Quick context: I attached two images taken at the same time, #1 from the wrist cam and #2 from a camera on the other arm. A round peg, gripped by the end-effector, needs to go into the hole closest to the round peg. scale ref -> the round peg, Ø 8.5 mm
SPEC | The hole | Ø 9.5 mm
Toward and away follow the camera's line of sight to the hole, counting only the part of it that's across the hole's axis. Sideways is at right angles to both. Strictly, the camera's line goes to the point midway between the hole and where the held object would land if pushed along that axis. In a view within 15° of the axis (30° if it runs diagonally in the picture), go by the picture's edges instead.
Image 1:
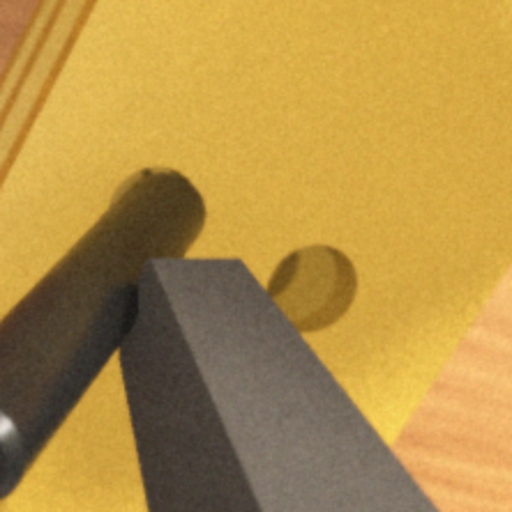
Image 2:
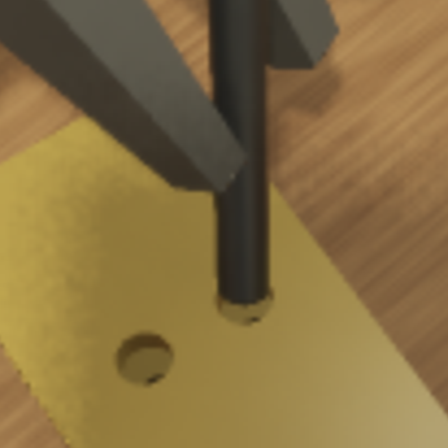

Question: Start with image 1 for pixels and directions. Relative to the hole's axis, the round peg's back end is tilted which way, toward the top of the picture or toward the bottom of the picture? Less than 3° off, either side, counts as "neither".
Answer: down
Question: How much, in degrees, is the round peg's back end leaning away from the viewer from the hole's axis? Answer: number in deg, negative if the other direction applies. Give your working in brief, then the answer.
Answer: Tip at (164,210)
30 mm back along its center line: (69,324)
If it were straight, that would be at (291,268)
The difference has a component of 143.1 px toward the viewer
At about 12.24 px/mm, that's 143.1 / 12.24 = 11.7 mm
Its back end leans asin(11.7 / 30) = 23° that way, so its tip points away from the viewer
Answer: -23
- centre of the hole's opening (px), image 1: (153,212)
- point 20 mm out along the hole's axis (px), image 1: (225,247)
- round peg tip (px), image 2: (243,295)
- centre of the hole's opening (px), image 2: (244,298)
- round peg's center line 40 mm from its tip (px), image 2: (238,43)
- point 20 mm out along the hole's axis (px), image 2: (222,228)
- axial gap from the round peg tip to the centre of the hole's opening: 2.0 mm
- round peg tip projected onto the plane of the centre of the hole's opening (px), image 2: (245,302)
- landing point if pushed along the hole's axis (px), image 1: (158,208)
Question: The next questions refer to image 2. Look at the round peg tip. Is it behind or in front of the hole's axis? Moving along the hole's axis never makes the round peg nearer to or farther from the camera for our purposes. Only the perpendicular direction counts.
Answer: in front
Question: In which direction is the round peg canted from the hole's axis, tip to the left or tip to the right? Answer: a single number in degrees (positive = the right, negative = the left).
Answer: -15
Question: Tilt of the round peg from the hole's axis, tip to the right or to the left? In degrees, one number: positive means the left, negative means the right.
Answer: 15
